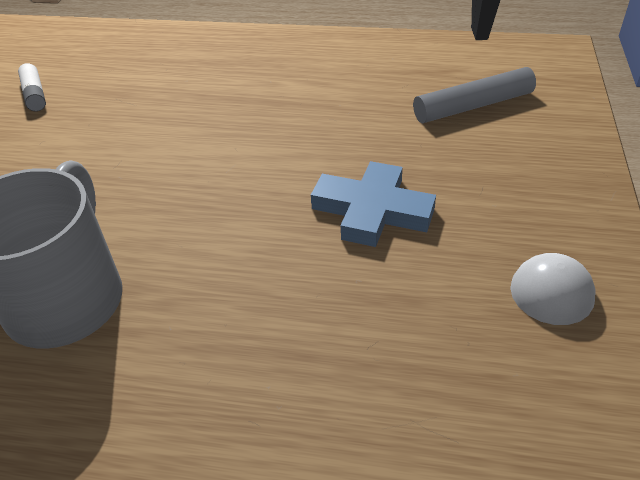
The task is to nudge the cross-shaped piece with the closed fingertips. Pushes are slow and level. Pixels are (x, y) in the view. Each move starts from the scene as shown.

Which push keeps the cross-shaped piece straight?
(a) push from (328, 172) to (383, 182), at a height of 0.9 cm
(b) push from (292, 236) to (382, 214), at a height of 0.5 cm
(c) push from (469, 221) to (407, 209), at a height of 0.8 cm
(c)

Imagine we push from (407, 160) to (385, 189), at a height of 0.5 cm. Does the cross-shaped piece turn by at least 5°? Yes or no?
No

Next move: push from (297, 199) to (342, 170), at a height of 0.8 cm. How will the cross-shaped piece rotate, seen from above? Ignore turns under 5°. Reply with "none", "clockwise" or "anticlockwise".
clockwise

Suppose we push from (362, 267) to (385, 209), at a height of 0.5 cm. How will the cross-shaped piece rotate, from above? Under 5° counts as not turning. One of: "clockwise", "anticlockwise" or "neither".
anticlockwise

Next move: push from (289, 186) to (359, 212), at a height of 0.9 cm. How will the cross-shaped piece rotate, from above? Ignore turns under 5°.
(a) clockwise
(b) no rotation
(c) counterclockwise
c

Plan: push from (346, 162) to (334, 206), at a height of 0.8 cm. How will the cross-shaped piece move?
It slides, and turns counterclockwise by about 35° (seen from above).

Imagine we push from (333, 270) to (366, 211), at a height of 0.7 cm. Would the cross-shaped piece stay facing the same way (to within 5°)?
Yes.

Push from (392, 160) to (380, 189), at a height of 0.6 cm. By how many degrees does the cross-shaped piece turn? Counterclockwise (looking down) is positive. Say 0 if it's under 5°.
0

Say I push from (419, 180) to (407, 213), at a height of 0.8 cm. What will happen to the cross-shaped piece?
It slides, and turns clockwise by about 30° (seen from above).

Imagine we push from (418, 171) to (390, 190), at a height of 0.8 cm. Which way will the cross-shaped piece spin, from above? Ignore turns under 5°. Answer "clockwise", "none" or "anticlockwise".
anticlockwise
